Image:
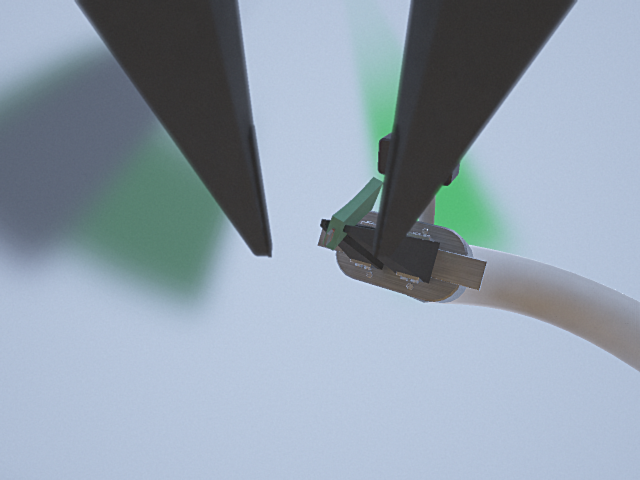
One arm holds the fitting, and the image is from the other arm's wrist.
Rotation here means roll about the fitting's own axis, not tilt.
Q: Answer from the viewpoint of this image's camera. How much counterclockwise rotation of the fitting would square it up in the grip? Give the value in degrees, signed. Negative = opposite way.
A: 19
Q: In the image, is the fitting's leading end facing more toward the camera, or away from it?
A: Toward
